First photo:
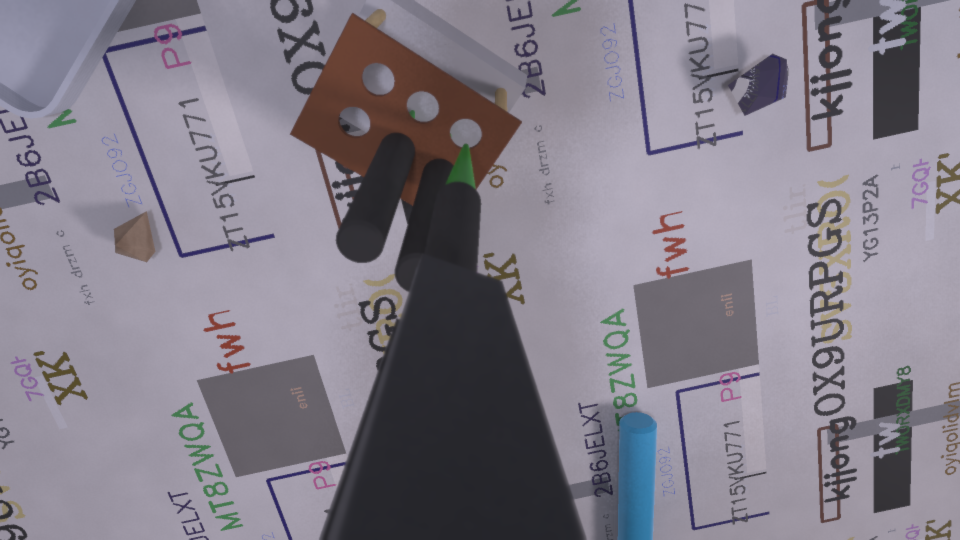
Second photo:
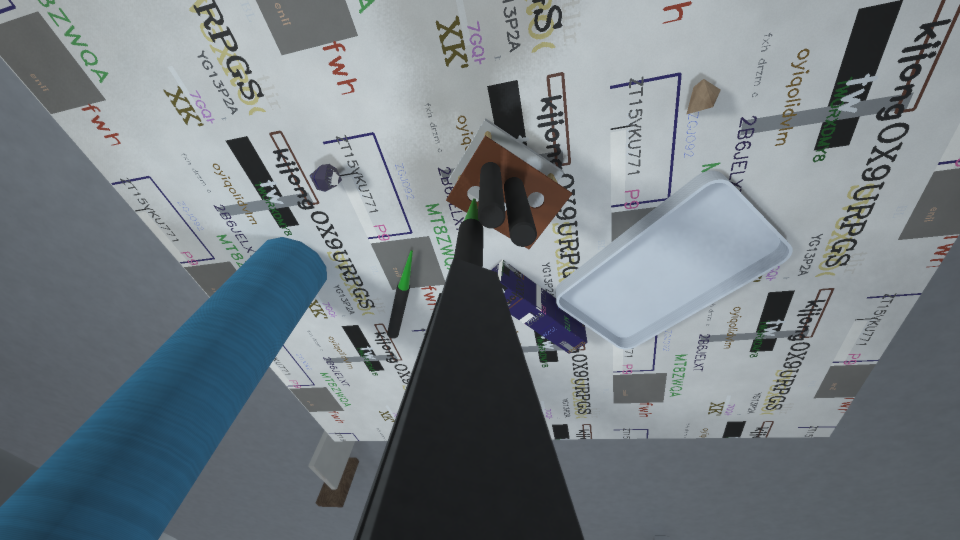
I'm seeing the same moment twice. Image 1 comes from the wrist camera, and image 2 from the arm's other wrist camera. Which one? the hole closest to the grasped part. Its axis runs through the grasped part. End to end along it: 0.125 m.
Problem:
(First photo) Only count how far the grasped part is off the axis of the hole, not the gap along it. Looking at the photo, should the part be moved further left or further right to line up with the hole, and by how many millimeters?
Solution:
Further left, 0.7 mm
